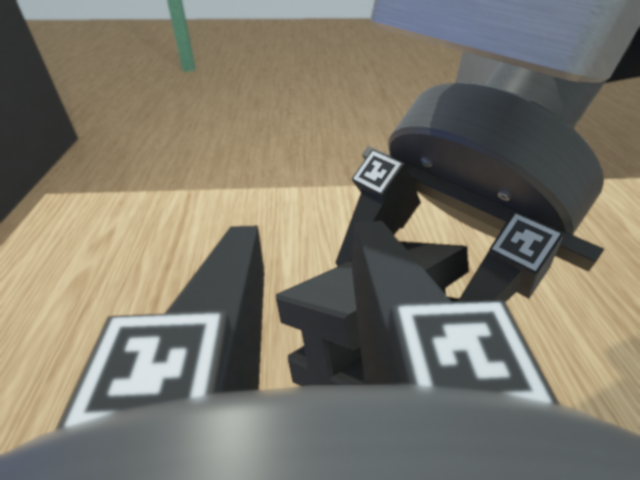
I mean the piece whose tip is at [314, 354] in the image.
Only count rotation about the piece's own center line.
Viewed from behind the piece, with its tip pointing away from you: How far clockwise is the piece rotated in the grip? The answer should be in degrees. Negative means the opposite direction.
26.6
